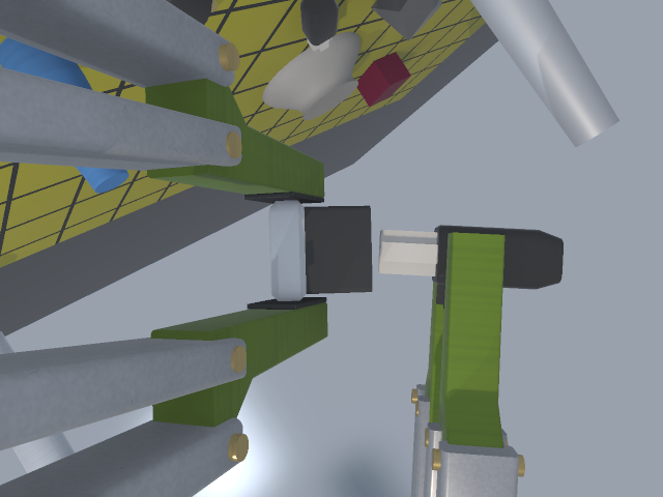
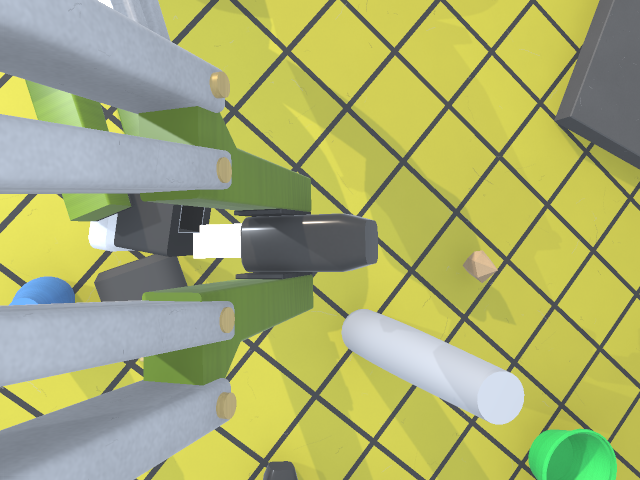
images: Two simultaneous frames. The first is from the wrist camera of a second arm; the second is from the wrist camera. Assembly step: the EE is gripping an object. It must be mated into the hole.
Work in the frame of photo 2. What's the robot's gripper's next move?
Tilt the object's tail end 10 degrees down in the image and 5 degrees away from the camera, pivoting on its leading end. Move the object 6.5 mm up in the image. Then push it straight in.
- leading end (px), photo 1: (379, 251)
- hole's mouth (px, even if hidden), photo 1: (364, 249)
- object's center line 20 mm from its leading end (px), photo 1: (454, 255)
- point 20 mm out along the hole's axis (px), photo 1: (439, 247)
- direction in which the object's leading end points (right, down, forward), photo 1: [-1.00, -0.05, 0.06]
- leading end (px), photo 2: (204, 245)
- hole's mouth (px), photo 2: (191, 219)
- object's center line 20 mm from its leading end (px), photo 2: (271, 244)
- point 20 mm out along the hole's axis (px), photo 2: (258, 230)
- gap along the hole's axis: 5.3 mm
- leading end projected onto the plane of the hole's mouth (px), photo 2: (187, 242)
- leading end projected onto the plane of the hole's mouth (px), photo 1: (359, 251)
